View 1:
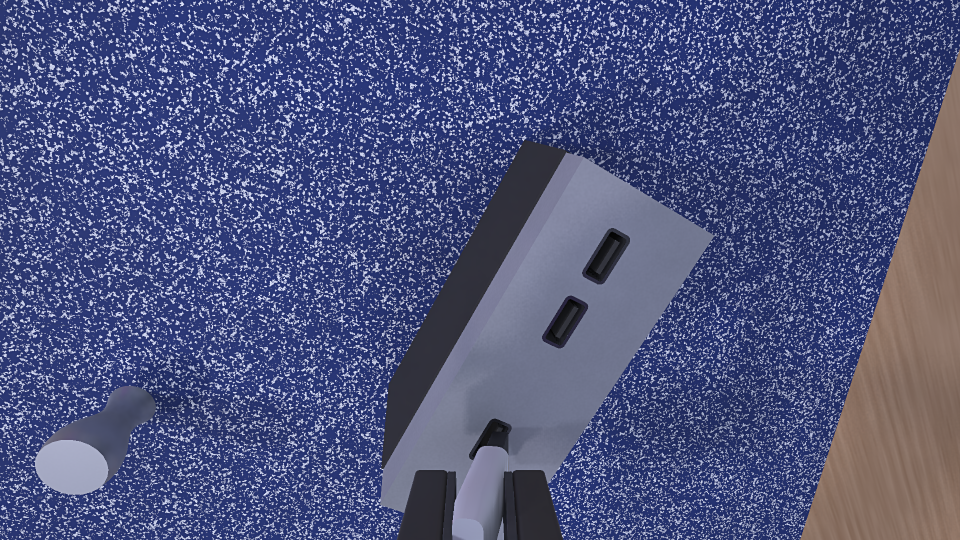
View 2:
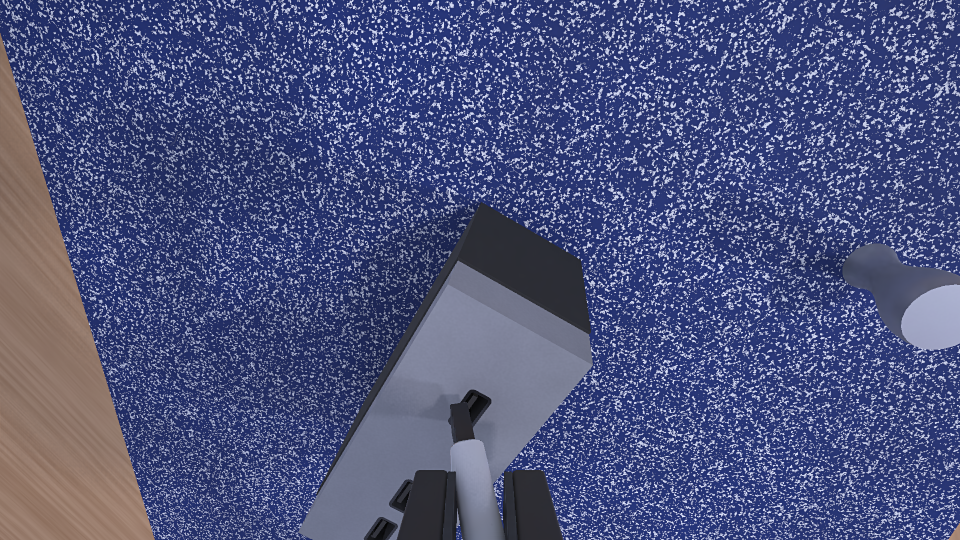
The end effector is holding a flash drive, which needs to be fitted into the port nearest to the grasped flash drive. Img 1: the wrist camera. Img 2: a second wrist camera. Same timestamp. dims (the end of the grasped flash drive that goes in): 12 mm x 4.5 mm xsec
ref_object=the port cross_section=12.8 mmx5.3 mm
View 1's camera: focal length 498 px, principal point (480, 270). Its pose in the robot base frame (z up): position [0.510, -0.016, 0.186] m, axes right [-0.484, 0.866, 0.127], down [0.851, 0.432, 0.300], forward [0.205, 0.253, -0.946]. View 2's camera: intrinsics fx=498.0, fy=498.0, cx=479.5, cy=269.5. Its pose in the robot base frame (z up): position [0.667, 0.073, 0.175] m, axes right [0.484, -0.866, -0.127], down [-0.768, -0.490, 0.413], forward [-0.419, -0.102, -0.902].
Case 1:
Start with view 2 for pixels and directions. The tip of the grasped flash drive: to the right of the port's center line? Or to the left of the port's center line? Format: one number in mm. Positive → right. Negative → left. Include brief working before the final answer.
Tip at (458, 416), port at (469, 411)
Gap along the axis ≈ 3.6 mm
Pushed straight in, it lands at (461, 407)
Its miss has a component of 8.9 px left
Scale that way ≈ 3.65 px/mm
Offset = 8.9 / 3.65 = 2.4 mm
Answer: -2.4

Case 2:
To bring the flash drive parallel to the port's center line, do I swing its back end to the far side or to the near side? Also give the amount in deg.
9° to the near side

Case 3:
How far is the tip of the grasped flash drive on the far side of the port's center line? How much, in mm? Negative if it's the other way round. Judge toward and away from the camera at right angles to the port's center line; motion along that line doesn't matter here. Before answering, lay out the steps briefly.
View 2: tip at (458, 416), port at (469, 411)
View 1: tip at (500, 452), port at (490, 441)
Let g be the gap along the axis, d the offset away from view 2's camera, and s the offset to the right in view 2
s ≈ -2.4 mm
In view 2 it looks 2.0 mm out along the axis: 0.66 g + 0.75 d + 0.01 s = 2.0
In view 1 it looks 3.3 mm out along the axis: 0.61 g - 0.73 d - 0.3 s = 3.3
Solving: g = 3.6 mm, d = -0.5 mm
Answer: -0.5

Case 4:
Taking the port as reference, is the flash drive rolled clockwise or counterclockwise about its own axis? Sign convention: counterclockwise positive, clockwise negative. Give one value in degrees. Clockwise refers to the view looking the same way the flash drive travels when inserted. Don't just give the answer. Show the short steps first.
Across its tip, its midline runs from (450, 418) to (467, 415)
Matched to the port, that would run from (451, 415) to (466, 418)
So it's rolled about 29° counterclockwise
Answer: 29

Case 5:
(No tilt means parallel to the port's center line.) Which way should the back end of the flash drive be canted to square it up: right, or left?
It should be canted left.
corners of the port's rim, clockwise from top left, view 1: (493, 420), (509, 427), (487, 462), (471, 456)
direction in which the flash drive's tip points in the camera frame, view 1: [0.20, -0.09, 0.98]
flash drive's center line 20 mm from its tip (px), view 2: (472, 486)
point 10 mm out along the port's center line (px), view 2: (463, 437)
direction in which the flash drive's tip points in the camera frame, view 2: [-0.20, -0.59, 0.78]
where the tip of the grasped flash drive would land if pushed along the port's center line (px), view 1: (498, 444)

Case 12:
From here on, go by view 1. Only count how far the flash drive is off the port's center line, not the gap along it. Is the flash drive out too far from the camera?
Yes

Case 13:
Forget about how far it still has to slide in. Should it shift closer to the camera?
Yes
